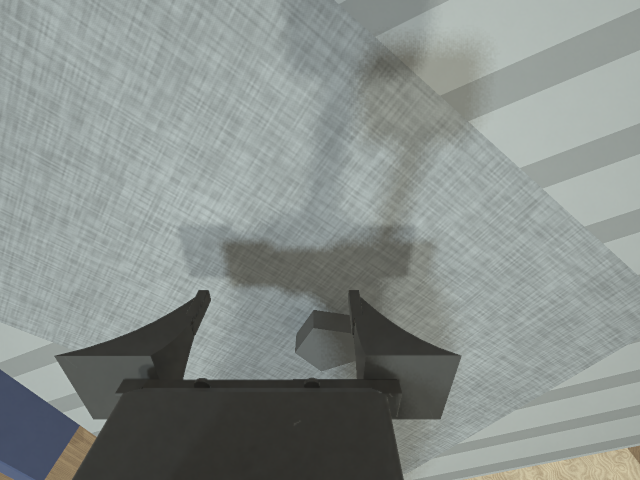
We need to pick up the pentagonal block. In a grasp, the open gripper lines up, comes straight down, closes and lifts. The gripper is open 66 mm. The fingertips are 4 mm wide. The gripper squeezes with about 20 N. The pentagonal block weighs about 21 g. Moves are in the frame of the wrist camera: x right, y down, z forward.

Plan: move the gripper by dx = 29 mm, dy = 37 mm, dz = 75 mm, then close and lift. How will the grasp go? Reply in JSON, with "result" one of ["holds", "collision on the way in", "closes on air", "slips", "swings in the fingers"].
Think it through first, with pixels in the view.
Open fingertips: (287, 328) and (379, 328)
Their height above the table: 8 mm
Way in: clear.
The fingers overlap it by 10 mm from their tips.
Width at the pads: 34 mm
Once gripped, the pads press on it about 20° from head-on.
Weight: about 21 g
Center of mass: (327, 340), 11 mm horizontally from the middle of where it's gripped
The pads can hold that.
Answer: {"result": "holds"}

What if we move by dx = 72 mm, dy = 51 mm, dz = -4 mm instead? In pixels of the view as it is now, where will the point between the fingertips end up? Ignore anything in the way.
(431, 406)

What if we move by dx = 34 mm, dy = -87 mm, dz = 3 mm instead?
(350, 115)
